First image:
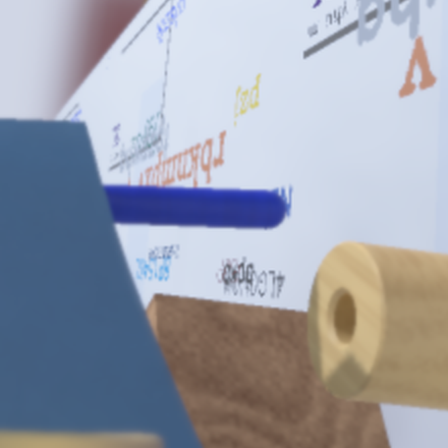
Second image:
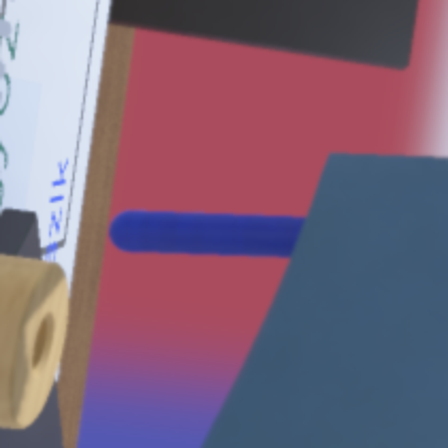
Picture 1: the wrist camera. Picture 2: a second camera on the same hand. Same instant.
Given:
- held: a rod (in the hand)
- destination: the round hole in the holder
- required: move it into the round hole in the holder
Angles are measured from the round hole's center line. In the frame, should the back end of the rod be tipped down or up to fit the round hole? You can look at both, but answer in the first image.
up
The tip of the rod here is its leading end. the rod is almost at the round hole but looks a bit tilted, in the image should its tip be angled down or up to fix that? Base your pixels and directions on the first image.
its tip should be angled down.
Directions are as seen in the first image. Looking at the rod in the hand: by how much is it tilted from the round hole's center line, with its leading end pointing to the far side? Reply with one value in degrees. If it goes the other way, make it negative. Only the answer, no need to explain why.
-6
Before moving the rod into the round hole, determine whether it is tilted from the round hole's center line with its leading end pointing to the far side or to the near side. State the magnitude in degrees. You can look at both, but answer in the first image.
6 degrees to the near side
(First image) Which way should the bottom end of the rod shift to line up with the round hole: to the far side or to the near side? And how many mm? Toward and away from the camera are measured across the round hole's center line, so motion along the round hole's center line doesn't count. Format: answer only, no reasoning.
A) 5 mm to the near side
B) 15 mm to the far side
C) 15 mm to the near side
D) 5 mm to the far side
C
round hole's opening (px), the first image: (341, 318)
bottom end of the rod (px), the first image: (285, 210)
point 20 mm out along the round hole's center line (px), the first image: (204, 301)
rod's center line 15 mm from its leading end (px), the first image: (192, 207)
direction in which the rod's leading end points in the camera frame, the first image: [1.00, 0.04, 0.02]
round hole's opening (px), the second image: (43, 344)
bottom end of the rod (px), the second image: (110, 230)
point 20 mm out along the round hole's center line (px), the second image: (195, 362)
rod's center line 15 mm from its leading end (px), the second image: (209, 234)
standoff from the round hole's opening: 3 mm
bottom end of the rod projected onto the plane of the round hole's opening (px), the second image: (89, 227)
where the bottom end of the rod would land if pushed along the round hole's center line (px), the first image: (303, 212)
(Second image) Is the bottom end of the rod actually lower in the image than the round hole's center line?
no
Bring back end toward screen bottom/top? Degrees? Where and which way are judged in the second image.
Toward screen bottom, 5°
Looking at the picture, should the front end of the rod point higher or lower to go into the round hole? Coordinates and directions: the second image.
higher
